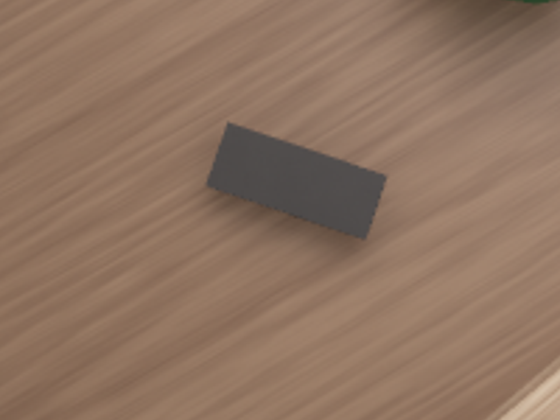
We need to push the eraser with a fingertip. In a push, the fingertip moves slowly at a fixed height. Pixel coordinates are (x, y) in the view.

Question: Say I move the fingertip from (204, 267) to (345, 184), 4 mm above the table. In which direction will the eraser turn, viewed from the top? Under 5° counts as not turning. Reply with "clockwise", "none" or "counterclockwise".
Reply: counterclockwise
